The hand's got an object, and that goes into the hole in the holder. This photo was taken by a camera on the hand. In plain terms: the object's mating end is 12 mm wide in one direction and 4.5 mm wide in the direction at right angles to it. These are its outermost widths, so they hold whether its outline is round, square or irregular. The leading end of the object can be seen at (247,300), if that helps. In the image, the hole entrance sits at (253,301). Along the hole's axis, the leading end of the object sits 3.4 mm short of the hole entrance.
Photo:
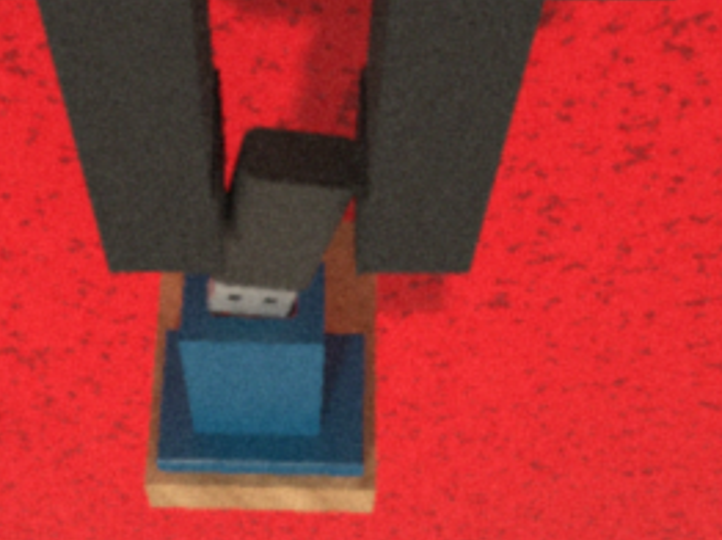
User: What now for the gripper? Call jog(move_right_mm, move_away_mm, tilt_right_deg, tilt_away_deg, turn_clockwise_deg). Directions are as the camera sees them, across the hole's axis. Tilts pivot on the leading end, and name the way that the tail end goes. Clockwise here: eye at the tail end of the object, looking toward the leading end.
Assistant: jog(0.9, 1.7, -10, 7, 1)
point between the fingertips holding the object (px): (289,215)
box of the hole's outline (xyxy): [211, 285, 294, 317]
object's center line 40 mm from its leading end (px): (298,168)
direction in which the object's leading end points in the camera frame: [-0.19, 0.26, 0.95]
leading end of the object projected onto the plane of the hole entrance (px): (247,311)
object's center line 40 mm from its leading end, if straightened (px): (237,131)
